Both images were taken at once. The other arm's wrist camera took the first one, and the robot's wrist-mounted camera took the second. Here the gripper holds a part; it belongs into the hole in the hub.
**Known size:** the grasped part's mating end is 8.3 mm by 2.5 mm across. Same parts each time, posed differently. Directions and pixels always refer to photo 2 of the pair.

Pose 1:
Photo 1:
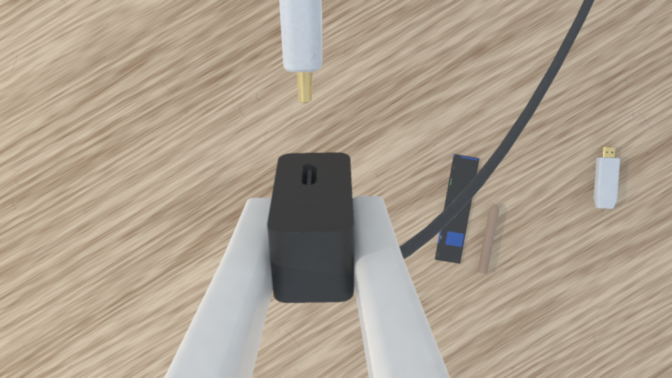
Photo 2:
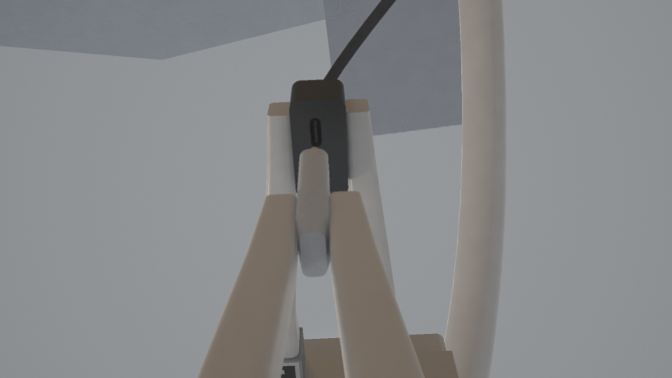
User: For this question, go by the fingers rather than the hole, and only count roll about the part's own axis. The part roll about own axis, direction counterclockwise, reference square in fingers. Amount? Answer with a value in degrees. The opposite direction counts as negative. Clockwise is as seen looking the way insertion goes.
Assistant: 0
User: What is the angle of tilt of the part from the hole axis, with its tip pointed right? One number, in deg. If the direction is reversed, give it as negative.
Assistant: 0
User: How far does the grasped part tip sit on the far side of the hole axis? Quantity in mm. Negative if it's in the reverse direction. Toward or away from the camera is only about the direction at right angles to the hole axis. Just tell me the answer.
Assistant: 0.0
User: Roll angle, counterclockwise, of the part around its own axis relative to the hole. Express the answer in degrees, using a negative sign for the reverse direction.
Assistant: 0

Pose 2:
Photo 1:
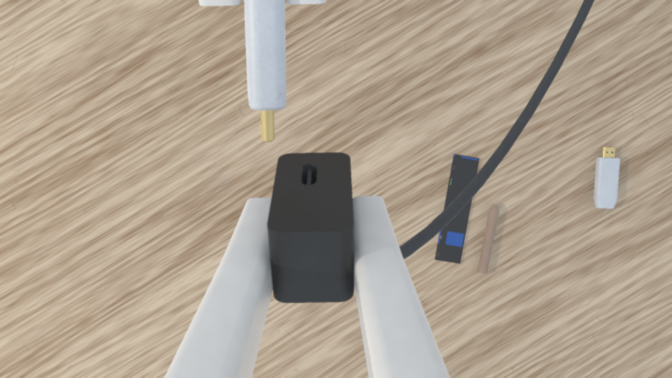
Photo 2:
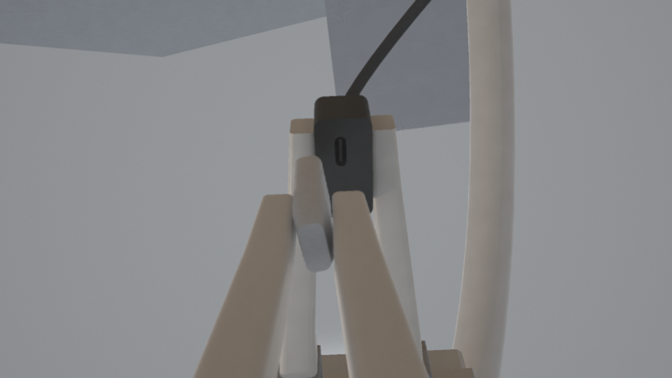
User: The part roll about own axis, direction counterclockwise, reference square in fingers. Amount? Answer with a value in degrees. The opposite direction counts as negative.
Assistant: 9
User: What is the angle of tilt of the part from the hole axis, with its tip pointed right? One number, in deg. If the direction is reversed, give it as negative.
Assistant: -2
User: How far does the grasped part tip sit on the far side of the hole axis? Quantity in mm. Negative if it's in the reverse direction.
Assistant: 1.0
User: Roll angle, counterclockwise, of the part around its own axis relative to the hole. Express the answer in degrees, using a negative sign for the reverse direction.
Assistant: 9

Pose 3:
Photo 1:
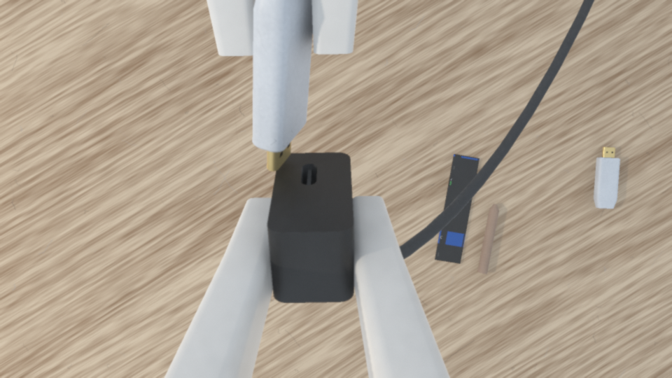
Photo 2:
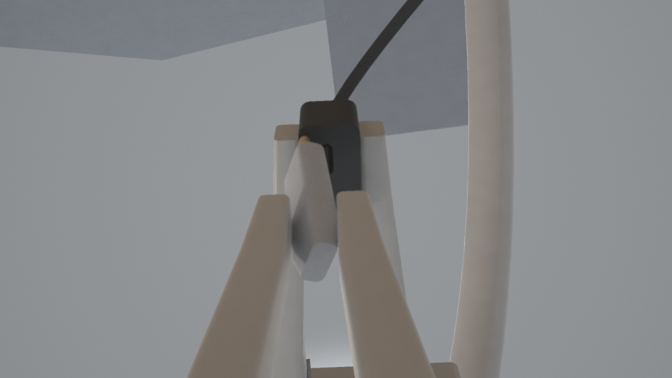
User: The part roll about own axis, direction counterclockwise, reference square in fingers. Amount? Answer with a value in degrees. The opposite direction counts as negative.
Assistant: -22
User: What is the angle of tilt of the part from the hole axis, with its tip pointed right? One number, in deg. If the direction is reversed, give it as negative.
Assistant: -7
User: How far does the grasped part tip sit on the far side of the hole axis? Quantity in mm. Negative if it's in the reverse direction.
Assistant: -3.3
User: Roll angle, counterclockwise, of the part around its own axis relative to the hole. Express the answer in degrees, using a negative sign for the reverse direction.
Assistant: -21

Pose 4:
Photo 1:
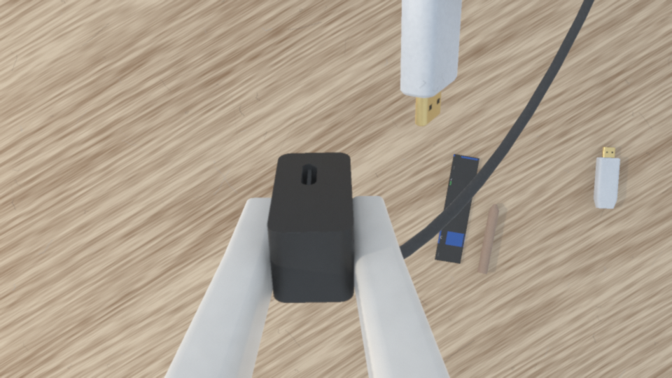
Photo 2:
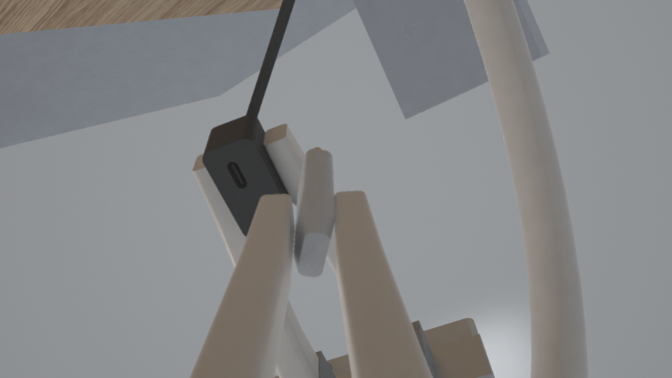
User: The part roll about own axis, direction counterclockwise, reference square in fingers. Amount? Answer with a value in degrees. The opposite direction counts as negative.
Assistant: -14
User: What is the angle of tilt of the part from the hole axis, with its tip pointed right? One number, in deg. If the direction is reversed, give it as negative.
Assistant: 1
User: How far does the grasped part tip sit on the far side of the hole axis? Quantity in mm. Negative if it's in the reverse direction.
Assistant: -12.6
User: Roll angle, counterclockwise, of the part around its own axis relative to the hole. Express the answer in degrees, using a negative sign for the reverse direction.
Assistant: -32

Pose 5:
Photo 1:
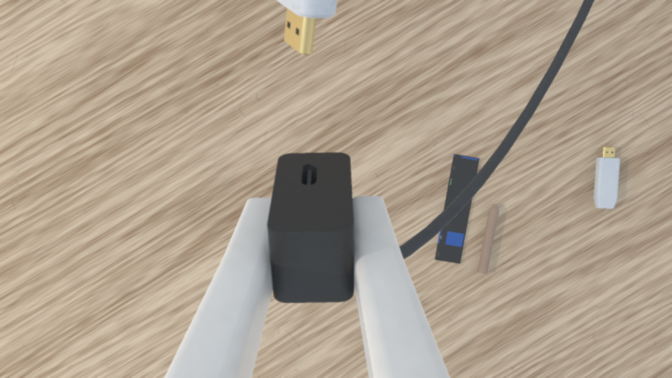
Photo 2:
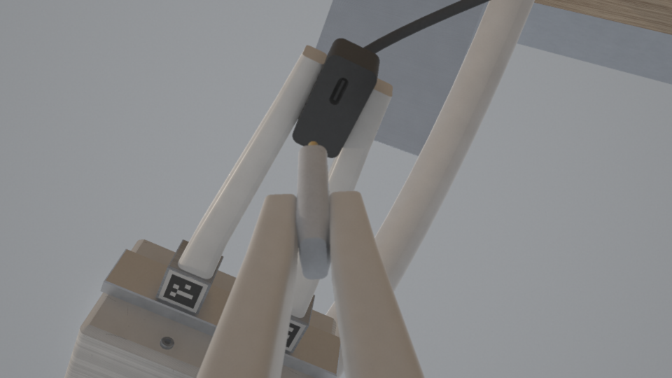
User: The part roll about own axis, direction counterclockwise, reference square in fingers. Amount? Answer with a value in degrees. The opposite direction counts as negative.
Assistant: 0
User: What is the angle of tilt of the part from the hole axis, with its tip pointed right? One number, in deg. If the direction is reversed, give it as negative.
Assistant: -9
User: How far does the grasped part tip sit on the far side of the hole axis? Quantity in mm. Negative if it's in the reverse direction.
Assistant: 6.6
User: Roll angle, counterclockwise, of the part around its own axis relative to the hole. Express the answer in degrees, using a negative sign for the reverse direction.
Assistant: 27
